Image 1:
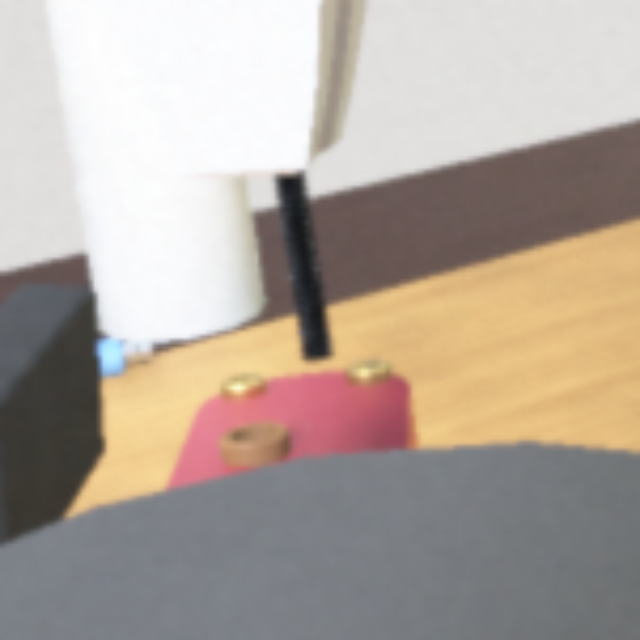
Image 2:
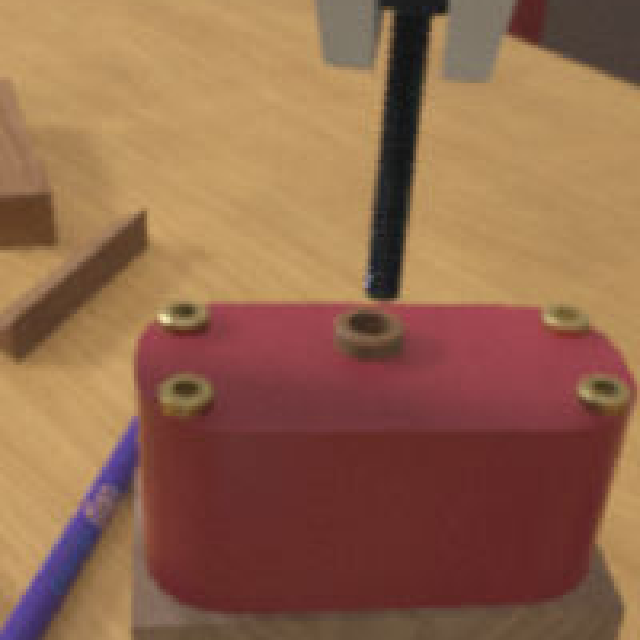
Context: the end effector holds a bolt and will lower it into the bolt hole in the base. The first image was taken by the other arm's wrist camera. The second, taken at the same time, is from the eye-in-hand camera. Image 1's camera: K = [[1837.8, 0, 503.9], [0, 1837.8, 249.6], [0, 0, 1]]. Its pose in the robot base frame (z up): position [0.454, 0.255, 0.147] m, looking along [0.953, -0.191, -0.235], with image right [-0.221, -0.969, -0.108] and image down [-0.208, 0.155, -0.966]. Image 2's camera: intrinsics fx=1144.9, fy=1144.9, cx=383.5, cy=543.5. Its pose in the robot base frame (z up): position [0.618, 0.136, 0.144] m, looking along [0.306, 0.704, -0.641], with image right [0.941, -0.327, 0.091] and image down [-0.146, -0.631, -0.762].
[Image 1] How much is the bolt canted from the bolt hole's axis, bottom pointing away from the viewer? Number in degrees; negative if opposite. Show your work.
If it were straight, the bolt would be seen about 74° from end-on
It's seen about 75° from end-on
Its tail end leans 75 - 74 = 1° away from the viewer, so its bottom points toward the viewer
=> -1
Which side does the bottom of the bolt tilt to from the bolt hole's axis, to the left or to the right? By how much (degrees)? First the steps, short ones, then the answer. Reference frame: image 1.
Bottom at (318, 357)
20 mm back along its center line: (291, 189)
If it were straight, that would be at (294, 189)
The difference has a component of 3.2 px to the left
At about 8.89 px/mm, that's 3.2 / 8.89 = 0.4 mm
Its tail end leans asin(0.4 / 20) = 1° that way, so its bottom points to the right
=> 1 deg right
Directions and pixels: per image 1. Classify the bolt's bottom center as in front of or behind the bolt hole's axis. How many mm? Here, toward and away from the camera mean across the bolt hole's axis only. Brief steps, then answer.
Image 1: bottom at (318, 357), bolt hole at (253, 433)
Image 2: bottom at (381, 294), bolt hole at (370, 323)
Let g be the gap along the axis, d the offset away from image 1's camera, and s the offset to the right in image 1
s ≈ 8.6 mm
In image 1 it looks 7.4 mm out along the axis: 0.95 g + 0.31 d - 0.01 s = 7.4
In image 2 it looks 0.9 mm across the axis (right is positive): 0.95 d + 0.3 s = 0.9
Solving: g = 8.5 mm, d = -1.8 mm
=> 1.8 mm in front
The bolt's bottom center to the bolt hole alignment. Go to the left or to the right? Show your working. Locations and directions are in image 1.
Bottom at (318, 357), bolt hole at (253, 433)
Gap along the axis ≈ 8.4 mm
Pushed straight in, it lands at (327, 426)
Its miss has a component of 74.1 px to the right
Scale that way ≈ 8.63 px/mm
Offset = 74.1 / 8.63 = 8.6 mm
=> Left
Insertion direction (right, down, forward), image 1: [0.11, 0.97, 0.24]
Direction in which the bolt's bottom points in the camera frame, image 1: [0.13, 0.97, 0.22]
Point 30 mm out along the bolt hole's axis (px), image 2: (395, 54)
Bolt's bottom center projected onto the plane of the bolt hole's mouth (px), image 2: (375, 363)
